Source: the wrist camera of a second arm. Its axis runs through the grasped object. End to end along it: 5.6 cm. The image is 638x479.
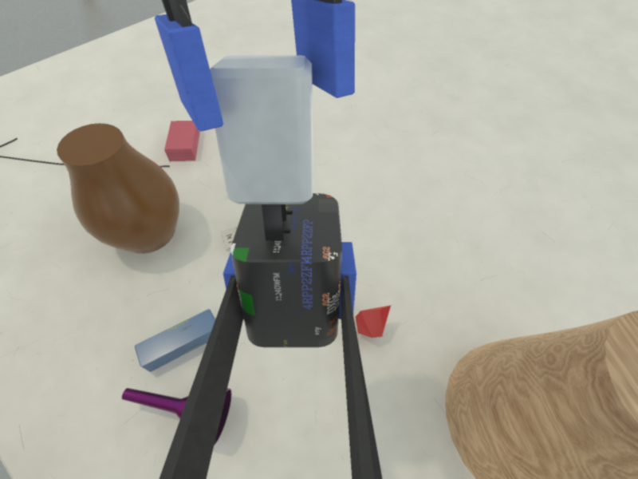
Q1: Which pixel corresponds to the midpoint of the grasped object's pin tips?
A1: (276, 229)
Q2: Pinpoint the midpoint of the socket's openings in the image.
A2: (281, 221)
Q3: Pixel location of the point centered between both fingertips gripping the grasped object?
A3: (266, 98)
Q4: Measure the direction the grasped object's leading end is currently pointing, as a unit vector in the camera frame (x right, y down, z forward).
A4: [0.00, 0.81, 0.59]
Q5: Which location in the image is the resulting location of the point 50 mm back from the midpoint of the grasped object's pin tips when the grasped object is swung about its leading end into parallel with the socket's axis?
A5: (263, 84)
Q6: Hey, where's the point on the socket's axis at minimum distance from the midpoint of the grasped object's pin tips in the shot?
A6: (281, 220)
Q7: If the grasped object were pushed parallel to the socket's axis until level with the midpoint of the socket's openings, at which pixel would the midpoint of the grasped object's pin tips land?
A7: (276, 230)
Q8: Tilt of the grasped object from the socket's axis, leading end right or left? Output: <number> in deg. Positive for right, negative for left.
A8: 0.1
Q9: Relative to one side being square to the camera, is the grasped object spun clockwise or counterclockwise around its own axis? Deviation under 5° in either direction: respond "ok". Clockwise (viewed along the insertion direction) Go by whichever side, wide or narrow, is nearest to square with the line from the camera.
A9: Clockwise
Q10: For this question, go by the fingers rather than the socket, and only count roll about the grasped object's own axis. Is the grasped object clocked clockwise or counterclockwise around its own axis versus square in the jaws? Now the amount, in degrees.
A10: Clockwise, 26.5°
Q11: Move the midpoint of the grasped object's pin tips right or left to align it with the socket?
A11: Right
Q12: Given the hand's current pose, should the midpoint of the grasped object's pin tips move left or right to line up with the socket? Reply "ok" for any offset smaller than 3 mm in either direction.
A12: ok
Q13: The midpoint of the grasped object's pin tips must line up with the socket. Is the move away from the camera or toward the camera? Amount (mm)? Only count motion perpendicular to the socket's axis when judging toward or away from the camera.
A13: Away, 5.9 mm
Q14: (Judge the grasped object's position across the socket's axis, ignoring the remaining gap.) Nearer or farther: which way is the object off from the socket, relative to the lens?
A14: Nearer
